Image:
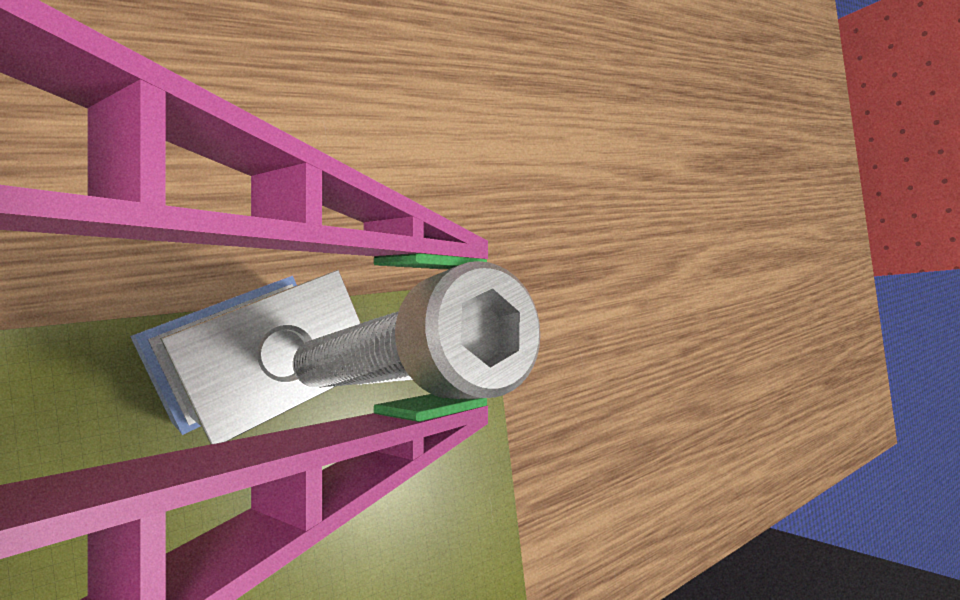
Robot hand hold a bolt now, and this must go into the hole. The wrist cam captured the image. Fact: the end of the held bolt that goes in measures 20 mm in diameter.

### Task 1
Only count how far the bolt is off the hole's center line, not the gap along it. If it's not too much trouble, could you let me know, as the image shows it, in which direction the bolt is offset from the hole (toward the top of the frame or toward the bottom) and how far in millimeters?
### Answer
Toward the bottom of the frame, 3.3 mm
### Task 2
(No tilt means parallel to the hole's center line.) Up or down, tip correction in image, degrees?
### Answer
Up 5°
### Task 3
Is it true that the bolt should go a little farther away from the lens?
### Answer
No
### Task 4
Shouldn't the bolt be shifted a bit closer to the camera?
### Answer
Yes
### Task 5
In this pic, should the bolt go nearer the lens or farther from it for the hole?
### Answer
Nearer
